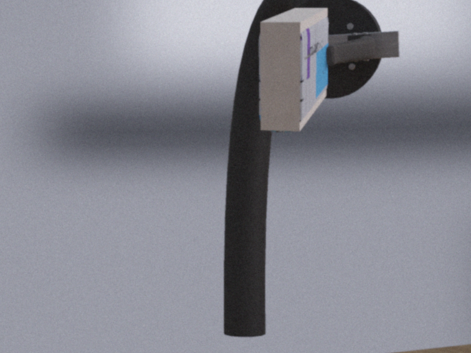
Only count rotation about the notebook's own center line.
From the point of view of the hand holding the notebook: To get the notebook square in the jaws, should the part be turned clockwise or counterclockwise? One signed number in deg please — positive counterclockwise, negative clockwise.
-4
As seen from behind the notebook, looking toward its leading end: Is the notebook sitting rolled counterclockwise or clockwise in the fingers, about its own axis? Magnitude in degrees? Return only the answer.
Counterclockwise, 4 deg
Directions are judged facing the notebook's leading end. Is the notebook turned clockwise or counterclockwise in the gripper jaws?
Clockwise
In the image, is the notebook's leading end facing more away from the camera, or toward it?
Toward
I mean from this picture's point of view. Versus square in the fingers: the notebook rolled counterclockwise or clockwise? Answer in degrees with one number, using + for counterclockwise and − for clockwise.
-4
